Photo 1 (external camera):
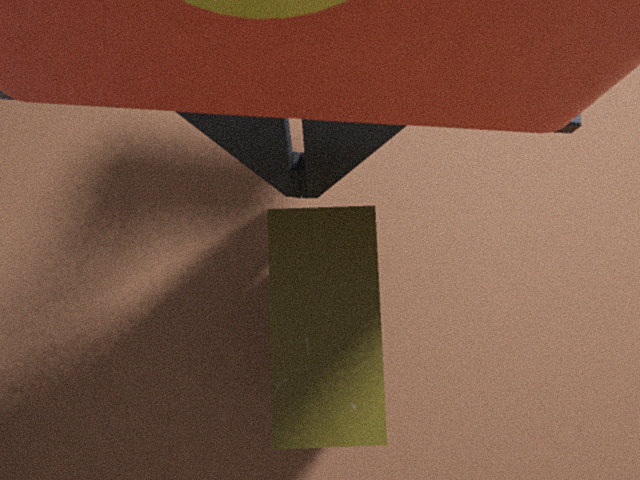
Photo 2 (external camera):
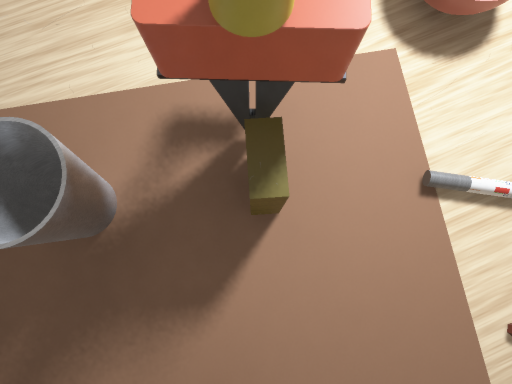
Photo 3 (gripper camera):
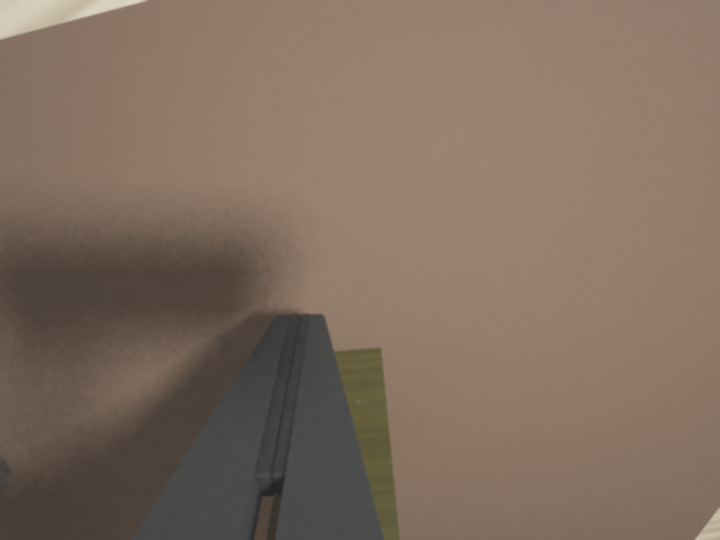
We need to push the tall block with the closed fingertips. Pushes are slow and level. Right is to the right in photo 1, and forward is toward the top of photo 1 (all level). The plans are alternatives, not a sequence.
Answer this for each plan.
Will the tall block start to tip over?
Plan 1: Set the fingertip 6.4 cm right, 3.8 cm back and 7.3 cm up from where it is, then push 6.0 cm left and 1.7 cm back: Yes
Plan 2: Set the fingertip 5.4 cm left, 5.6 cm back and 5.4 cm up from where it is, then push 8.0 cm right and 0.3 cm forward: Yes
